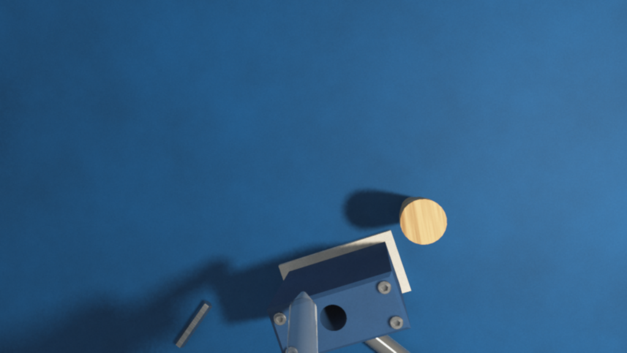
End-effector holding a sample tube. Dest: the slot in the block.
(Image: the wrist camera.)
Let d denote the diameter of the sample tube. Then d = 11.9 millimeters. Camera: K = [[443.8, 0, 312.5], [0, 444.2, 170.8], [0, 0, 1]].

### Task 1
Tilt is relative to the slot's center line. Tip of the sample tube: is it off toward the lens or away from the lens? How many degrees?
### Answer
Toward the lens, 14°
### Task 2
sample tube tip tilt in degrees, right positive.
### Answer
-11
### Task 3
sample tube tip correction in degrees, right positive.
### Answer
11
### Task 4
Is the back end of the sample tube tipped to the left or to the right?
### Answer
right
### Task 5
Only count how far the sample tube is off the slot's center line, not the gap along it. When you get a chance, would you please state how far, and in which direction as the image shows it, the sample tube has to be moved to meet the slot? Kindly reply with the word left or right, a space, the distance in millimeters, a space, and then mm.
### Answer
right 16.2 mm
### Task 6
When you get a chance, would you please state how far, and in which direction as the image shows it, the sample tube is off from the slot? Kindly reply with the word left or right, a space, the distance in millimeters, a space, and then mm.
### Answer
left 16.2 mm
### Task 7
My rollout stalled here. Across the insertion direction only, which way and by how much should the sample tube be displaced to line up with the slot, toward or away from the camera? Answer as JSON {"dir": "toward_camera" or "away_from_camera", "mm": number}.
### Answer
{"dir": "away_from_camera", "mm": 9.1}
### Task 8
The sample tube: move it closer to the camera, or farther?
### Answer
Farther
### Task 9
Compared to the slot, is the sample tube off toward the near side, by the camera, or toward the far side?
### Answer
Toward the near side, 9.1 mm.
